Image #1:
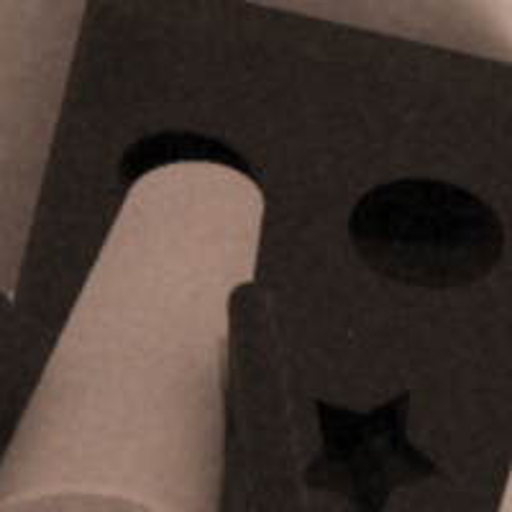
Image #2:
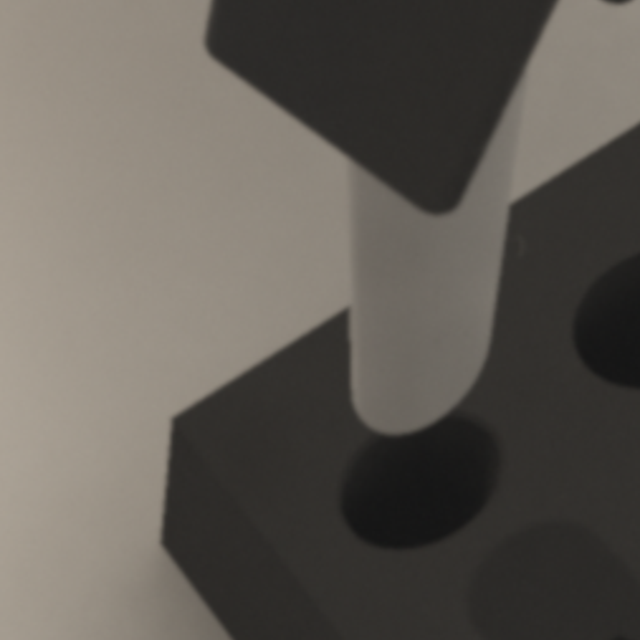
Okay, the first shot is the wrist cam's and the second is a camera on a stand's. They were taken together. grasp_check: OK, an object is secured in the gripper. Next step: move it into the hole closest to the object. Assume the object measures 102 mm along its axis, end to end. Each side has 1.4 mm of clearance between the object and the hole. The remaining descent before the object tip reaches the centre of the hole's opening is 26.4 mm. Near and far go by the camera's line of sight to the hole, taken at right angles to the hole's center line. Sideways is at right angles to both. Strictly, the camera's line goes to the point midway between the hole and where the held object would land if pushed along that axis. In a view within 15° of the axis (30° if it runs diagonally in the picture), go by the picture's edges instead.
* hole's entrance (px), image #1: (187, 179)
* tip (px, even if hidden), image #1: (195, 203)
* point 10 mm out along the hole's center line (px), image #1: (191, 198)
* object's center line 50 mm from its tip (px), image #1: (157, 325)
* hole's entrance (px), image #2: (422, 479)
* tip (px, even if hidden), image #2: (421, 361)
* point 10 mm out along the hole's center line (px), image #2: (435, 444)
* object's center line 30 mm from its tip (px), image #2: (428, 246)
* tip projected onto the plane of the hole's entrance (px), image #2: (388, 460)
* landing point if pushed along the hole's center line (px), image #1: (182, 151)
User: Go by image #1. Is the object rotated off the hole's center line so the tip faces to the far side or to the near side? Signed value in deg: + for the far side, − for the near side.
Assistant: +4
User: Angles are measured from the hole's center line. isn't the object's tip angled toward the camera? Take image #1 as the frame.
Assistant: no
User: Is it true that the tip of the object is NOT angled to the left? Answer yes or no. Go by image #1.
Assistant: yes
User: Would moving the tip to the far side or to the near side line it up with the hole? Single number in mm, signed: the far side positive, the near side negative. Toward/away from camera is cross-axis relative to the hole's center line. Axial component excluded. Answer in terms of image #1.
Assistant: +4.7
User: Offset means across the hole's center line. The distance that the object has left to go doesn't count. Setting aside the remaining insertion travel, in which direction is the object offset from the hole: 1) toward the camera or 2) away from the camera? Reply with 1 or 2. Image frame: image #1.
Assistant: 1
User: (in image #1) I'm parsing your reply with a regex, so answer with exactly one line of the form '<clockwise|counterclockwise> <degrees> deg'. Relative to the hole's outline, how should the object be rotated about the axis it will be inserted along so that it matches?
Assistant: clockwise 16 deg
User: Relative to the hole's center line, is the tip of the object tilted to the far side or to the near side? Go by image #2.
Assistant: far side
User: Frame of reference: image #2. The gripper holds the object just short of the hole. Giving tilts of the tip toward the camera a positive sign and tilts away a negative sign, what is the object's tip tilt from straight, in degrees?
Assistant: -8°
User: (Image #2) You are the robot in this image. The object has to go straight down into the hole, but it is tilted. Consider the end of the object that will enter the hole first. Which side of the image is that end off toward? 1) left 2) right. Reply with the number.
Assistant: 2
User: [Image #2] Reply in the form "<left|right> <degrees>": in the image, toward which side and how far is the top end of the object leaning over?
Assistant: left 5
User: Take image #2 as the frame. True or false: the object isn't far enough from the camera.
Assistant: False
